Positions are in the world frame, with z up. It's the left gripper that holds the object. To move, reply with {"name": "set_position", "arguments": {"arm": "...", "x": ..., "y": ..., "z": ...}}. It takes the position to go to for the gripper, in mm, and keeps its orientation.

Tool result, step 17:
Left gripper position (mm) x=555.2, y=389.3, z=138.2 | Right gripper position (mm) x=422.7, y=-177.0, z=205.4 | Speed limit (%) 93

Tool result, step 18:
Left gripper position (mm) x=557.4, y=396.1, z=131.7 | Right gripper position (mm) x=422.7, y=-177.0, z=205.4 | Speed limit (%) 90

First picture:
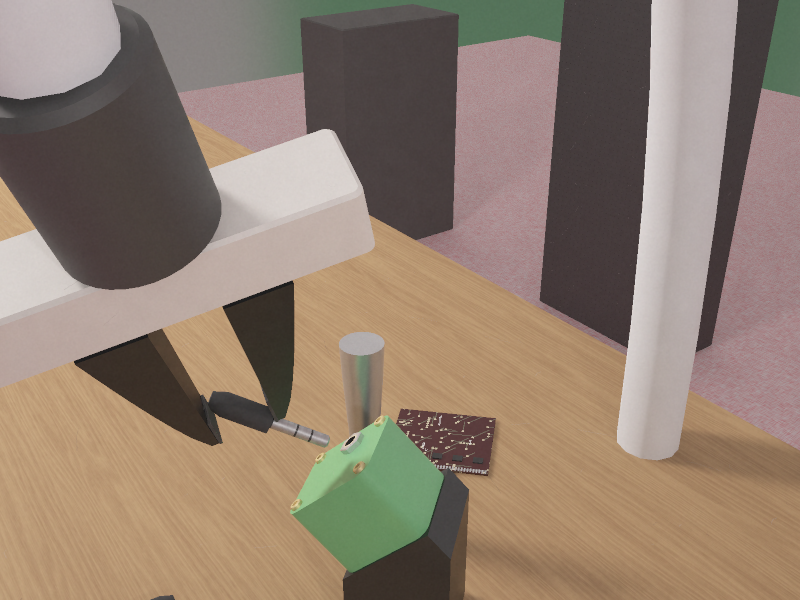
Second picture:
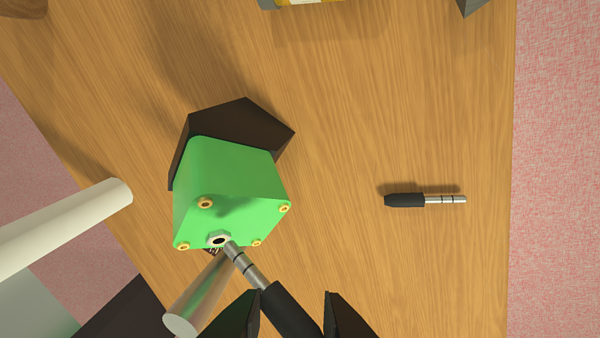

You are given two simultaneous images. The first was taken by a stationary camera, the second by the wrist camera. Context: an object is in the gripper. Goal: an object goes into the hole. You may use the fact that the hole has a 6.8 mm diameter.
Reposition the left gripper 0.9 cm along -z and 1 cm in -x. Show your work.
Now at x=557.4, y=396.1, z=131.7
Move by x=-10.0, y=0.0, z=-9.0
x: 557.4 - 10.0 = 547.4
y: 396.1 + 0.0 = 396.1
z: 131.7 - 9.0 = 122.7
Final answer: {"name": "set_position", "arguments": {"arm": "left", "x": 547.4, "y": 396.1, "z": 122.7}}

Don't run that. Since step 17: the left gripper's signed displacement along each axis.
x=2.2, y=6.8, z=-6.5

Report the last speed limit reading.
90%

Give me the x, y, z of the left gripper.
x=557.4, y=396.1, z=131.7
